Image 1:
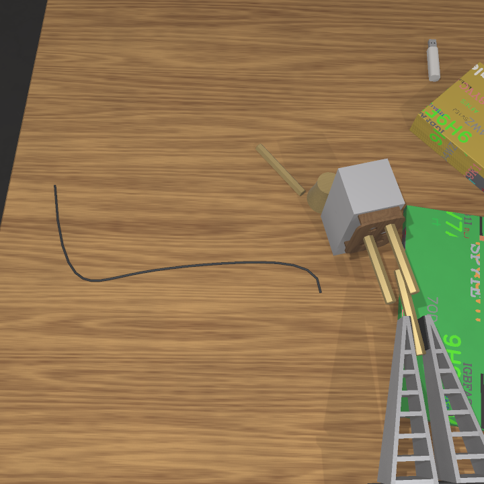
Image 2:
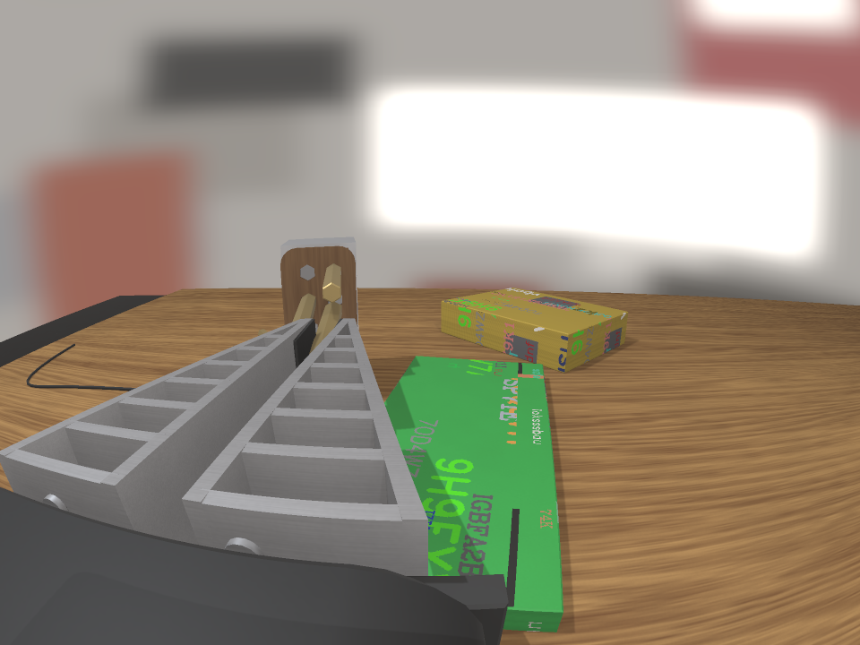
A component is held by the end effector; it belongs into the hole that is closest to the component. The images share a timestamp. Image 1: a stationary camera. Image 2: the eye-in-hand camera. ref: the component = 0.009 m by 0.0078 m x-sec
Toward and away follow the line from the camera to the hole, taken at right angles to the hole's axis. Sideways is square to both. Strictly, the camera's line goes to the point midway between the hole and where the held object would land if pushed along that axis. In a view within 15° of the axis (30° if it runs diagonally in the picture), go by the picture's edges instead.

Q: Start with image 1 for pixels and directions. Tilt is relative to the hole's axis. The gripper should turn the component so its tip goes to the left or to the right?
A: So the tip goes to the left.
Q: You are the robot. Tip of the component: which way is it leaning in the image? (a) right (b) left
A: a
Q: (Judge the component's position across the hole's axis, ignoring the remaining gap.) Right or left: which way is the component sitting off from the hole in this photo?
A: right
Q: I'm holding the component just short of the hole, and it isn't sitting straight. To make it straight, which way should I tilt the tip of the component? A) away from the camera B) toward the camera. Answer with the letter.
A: A
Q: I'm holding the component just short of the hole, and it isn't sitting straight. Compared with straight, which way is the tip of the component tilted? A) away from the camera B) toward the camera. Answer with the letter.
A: B
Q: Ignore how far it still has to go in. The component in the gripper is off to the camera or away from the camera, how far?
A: To the camera, 3 mm.
